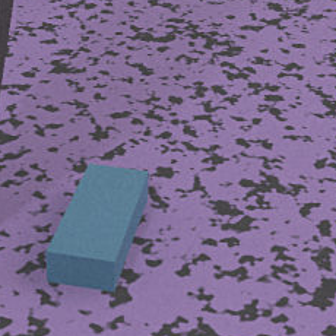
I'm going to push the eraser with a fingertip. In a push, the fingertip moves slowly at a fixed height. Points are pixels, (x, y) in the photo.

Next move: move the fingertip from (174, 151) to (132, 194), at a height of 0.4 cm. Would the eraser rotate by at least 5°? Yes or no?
No
